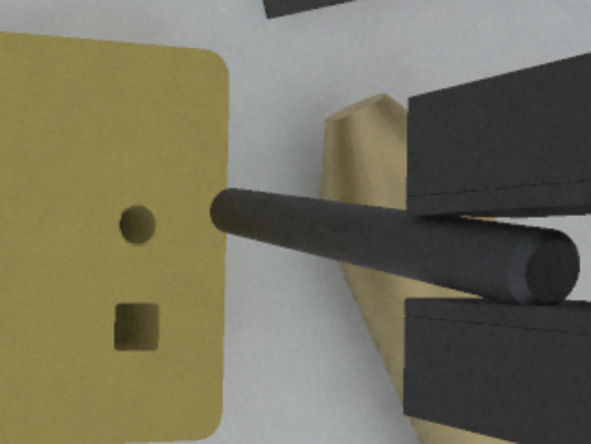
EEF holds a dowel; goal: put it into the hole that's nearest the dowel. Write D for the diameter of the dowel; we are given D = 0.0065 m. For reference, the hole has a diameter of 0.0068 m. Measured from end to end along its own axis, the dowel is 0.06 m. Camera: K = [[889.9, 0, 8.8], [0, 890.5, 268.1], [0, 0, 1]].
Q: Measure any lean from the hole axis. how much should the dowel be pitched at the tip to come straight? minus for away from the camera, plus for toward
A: +5°

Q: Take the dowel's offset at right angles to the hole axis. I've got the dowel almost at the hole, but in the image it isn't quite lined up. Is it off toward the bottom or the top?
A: top

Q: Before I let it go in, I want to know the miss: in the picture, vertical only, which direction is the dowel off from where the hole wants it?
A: Up

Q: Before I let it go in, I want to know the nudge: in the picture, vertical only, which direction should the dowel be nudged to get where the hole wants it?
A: Down

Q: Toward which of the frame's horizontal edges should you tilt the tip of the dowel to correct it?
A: Toward the bottom edge

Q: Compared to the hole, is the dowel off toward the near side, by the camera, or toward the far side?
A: Toward the far side, 1.8 mm.
